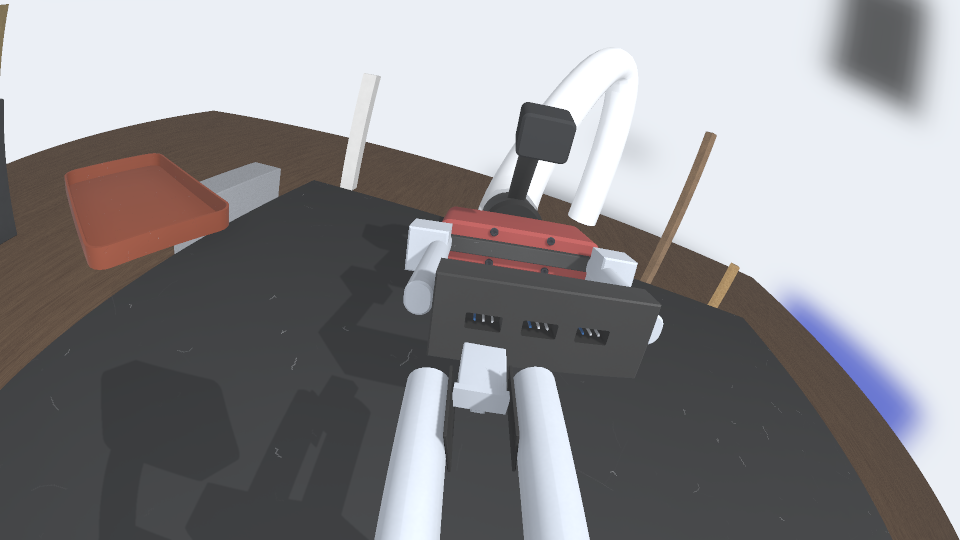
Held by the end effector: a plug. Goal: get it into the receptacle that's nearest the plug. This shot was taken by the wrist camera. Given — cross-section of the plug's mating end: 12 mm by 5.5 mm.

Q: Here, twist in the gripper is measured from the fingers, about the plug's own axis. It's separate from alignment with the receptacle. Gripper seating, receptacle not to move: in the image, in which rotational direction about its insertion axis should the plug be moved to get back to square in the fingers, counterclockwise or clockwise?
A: Counterclockwise
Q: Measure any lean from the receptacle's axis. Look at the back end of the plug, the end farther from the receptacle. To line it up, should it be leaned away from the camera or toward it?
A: Toward it
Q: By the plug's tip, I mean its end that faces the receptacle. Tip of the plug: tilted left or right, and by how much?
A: Right by 2°
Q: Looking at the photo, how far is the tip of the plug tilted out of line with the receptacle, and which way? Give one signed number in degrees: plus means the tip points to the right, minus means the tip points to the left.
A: 2°
